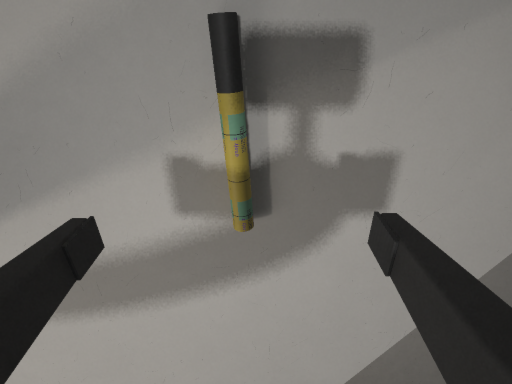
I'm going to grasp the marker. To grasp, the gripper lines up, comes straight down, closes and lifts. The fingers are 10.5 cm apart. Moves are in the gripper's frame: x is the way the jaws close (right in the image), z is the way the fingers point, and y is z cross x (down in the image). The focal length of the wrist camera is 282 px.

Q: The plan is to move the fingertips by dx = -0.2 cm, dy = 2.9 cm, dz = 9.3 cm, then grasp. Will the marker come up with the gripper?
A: Yes.
